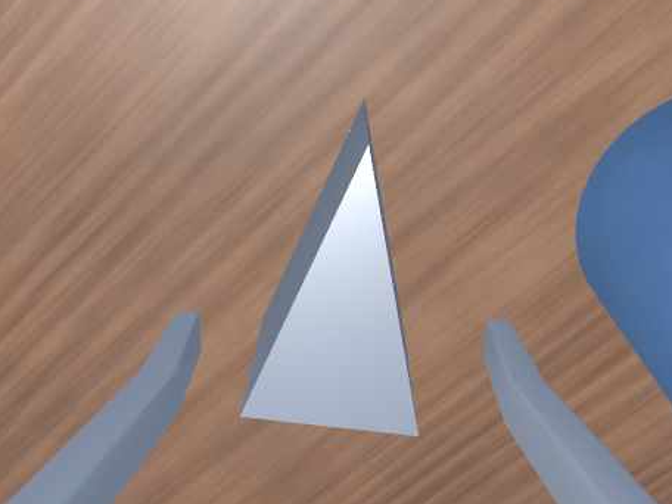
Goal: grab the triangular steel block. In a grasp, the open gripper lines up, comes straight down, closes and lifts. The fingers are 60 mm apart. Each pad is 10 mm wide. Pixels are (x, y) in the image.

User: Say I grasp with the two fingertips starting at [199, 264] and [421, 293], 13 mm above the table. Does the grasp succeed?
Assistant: Yes
